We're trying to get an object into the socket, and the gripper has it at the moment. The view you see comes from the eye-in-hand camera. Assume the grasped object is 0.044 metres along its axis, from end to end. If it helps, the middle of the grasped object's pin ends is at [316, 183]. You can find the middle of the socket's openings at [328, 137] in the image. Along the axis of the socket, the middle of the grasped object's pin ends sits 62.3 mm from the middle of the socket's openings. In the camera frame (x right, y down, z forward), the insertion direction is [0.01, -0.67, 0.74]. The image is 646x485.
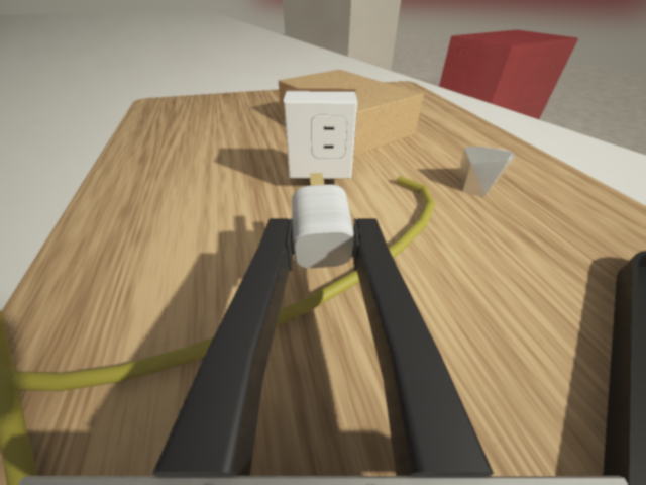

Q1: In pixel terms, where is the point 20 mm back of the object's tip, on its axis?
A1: [319, 210]

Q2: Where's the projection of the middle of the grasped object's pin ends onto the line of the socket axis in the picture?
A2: [329, 186]

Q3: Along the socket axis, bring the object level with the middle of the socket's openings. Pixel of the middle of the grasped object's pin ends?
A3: [318, 135]

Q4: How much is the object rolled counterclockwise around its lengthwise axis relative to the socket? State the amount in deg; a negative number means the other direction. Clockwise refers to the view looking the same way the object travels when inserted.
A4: 0

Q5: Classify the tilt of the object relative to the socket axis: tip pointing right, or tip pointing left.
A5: Left

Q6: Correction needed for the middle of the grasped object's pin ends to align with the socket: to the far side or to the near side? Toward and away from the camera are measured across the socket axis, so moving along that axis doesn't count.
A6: Far side

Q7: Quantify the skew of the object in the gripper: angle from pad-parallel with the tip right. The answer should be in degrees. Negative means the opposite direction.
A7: -5

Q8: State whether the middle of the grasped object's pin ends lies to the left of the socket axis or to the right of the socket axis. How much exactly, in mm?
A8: 7.2 mm left

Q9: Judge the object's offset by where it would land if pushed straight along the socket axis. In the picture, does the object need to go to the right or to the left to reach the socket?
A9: It needs to go to the right.

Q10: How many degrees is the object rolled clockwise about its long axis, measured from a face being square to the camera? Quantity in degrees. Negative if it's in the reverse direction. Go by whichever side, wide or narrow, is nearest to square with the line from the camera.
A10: 5

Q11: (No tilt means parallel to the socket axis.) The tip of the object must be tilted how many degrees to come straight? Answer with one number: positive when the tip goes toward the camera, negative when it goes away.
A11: -9°

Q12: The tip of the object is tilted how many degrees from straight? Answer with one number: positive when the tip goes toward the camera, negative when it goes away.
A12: +9°
